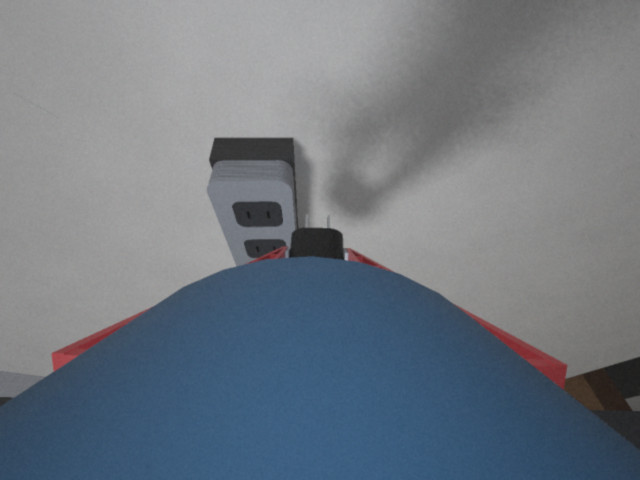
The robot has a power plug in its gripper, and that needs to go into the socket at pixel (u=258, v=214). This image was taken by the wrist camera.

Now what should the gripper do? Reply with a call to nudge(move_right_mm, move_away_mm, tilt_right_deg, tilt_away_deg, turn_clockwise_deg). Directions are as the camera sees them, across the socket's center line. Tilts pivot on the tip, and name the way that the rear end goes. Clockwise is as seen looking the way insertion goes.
nudge(-36.8, 14.7, 2, -7, 0)
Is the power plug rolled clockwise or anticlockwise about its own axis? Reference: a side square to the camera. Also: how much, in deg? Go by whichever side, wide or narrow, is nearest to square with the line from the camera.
0 degrees
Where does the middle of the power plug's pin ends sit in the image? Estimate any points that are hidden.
[317, 217]
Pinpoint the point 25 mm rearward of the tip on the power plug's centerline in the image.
[316, 254]
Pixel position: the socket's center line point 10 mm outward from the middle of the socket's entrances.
[256, 226]
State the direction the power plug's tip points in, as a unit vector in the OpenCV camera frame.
[0.02, -0.86, 0.51]
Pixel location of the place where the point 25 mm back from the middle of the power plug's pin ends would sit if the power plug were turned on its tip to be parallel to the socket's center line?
[319, 251]
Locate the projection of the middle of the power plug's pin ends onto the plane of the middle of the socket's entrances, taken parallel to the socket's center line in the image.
[317, 202]
